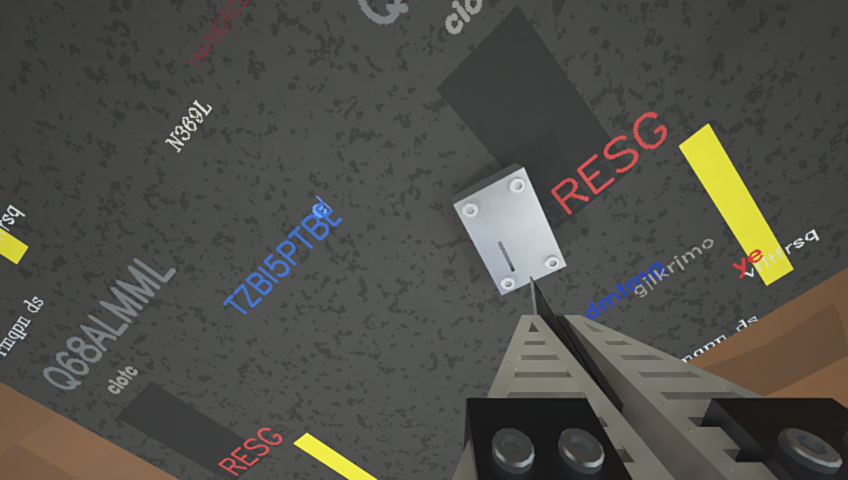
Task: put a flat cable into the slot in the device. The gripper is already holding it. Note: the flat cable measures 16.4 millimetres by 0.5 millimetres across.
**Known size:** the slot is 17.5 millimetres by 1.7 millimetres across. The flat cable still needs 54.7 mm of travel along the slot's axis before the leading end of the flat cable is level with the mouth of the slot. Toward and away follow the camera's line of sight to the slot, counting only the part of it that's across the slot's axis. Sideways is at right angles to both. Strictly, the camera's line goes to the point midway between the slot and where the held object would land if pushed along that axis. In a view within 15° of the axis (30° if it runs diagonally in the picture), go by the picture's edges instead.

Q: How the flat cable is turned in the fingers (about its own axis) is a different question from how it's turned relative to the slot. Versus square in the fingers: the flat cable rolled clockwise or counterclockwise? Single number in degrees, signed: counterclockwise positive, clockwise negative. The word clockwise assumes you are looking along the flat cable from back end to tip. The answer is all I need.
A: 12

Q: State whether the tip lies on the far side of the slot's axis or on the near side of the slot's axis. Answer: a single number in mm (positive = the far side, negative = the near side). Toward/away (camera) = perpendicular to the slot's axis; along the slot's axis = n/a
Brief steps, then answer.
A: Tip at (533,299), slot at (506,257)
Gap along the axis ≈ 54.7 mm
Pushed straight in, it lands at (497,237)
Its miss has a component of 22.1 px to the near side
Scale that way ≈ 1.94 px/mm
Offset = 22.1 / 1.94 = 11.4 mm
=> -11.4

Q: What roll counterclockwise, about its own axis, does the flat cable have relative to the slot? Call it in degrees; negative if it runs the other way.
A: -16
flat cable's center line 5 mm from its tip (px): (538,309)
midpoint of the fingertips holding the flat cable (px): (548,330)
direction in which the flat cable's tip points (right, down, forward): [0.03, -0.35, 0.94]
